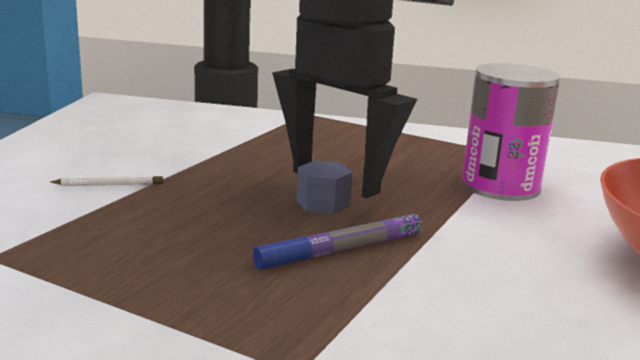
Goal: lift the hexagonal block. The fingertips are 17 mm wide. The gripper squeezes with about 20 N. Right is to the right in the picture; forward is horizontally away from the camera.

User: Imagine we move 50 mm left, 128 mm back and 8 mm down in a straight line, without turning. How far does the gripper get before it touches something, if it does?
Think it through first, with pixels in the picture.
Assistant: Path of the gripper's tip: (335, 182) to (268, 255)
Height above the table: 17 mm to 8 mm
After 60 mm, a finger hits the marker at (342, 229).
Answer: About 60 mm
